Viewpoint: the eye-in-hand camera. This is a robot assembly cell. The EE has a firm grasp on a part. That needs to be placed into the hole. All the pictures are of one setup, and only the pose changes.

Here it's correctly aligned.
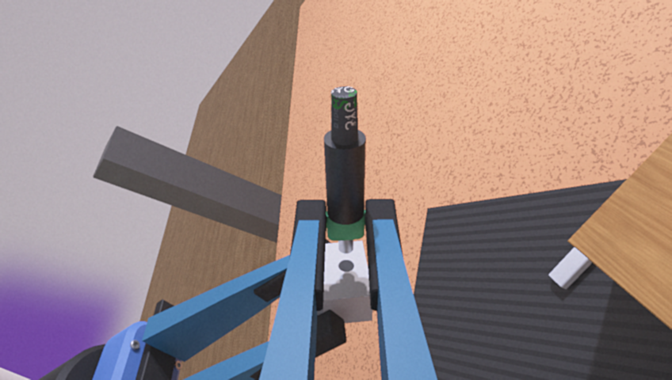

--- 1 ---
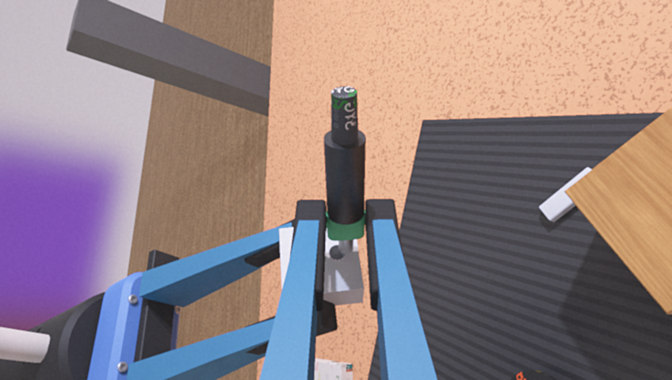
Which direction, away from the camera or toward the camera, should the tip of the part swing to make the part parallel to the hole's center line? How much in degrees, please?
away, 18.1 degrees
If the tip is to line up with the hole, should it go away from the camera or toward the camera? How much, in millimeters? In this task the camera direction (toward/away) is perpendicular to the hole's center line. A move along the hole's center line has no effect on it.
0 mm

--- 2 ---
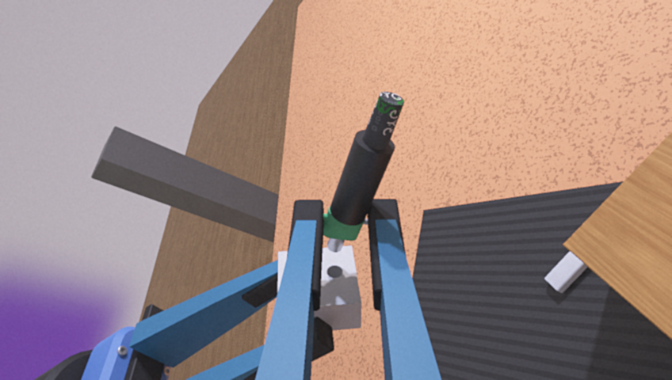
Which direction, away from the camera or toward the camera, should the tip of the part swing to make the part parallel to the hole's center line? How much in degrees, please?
toward, 1.2 degrees
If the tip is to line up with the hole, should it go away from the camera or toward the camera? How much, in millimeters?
toward, 4 mm

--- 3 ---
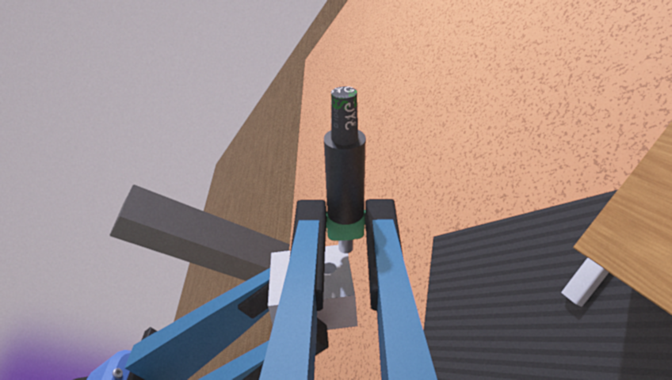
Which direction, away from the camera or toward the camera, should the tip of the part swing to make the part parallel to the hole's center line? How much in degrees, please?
toward, 7.4 degrees
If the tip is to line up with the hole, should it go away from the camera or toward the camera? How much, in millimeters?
toward, 6 mm

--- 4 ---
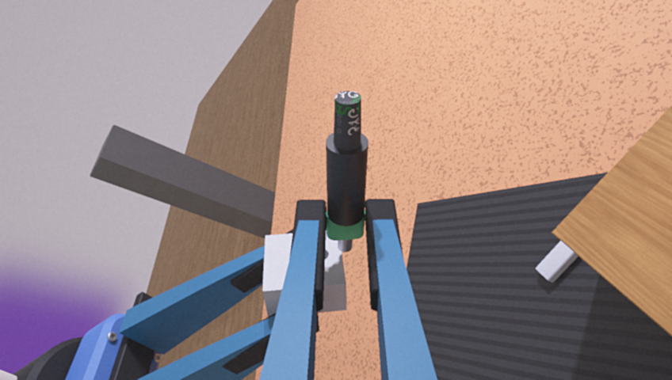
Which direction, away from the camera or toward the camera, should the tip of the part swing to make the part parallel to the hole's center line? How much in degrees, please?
toward, 3.6 degrees

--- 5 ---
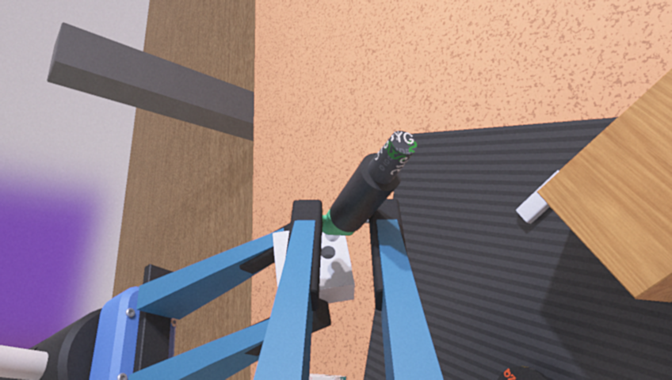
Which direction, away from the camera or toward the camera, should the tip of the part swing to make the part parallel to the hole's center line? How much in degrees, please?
toward, 7.5 degrees
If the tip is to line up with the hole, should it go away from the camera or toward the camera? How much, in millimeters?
toward, 1 mm
